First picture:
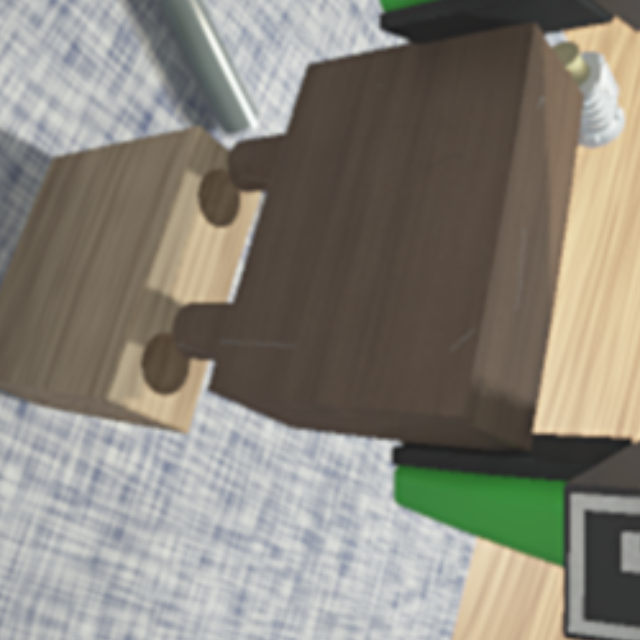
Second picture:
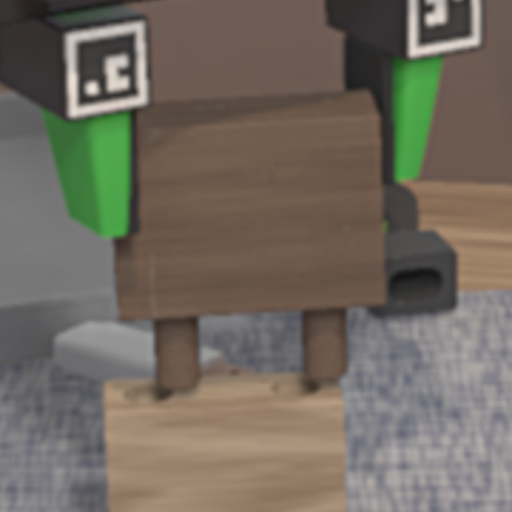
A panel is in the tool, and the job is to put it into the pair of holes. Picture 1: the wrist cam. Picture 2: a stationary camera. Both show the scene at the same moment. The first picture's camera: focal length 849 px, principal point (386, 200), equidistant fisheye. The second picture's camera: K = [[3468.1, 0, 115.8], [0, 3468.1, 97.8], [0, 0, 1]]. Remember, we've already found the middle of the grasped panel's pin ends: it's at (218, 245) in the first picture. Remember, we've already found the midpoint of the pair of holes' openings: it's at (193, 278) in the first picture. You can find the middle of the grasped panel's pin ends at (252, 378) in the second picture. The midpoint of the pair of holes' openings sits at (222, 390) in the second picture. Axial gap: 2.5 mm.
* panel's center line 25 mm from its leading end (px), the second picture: (247, 253)
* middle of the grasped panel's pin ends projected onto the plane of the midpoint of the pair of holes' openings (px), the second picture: (252, 390)
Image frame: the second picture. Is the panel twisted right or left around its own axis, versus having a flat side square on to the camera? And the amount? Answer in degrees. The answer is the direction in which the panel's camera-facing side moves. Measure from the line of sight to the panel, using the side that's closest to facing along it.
3° right
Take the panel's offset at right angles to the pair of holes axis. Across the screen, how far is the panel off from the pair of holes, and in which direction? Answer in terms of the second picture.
5.8 mm to the right
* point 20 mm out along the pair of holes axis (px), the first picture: (290, 275)
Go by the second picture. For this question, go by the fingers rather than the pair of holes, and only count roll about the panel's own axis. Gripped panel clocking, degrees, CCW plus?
-24°
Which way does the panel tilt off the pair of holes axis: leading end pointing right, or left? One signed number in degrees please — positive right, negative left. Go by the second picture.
1
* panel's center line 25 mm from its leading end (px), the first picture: (346, 239)
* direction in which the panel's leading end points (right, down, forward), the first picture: [-0.82, 0.07, 0.57]
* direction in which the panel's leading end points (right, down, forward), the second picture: [0.05, 0.96, 0.28]
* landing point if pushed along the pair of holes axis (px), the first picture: (206, 246)
